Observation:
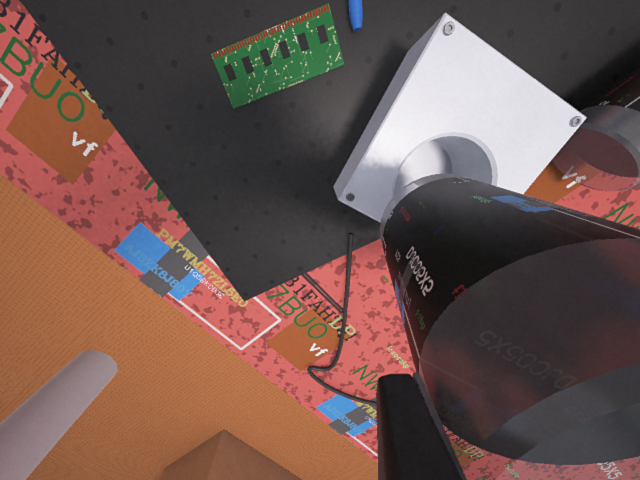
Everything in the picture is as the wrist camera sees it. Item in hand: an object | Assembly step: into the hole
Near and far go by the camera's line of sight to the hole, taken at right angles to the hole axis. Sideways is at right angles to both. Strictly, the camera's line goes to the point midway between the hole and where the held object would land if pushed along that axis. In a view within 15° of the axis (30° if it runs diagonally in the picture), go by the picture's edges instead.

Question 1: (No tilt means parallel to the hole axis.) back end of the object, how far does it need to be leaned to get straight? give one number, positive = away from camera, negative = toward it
+7°
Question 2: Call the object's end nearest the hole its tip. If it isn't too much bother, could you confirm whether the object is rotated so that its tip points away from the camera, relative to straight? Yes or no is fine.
Yes
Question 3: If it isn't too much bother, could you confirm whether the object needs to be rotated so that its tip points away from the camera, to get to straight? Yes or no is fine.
No
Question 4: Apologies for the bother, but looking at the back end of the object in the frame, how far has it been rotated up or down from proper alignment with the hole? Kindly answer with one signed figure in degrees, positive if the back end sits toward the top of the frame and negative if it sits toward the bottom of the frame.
-4°
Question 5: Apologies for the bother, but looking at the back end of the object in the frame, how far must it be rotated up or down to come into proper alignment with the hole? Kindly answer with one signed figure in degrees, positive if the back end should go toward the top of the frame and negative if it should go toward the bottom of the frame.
+4°
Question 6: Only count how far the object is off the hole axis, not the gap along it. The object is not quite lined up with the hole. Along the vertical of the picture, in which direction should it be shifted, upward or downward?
Upward
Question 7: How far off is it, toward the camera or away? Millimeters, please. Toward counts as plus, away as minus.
+4.7 mm
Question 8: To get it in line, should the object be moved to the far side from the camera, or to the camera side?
To the far side from the camera, 4.7 mm.
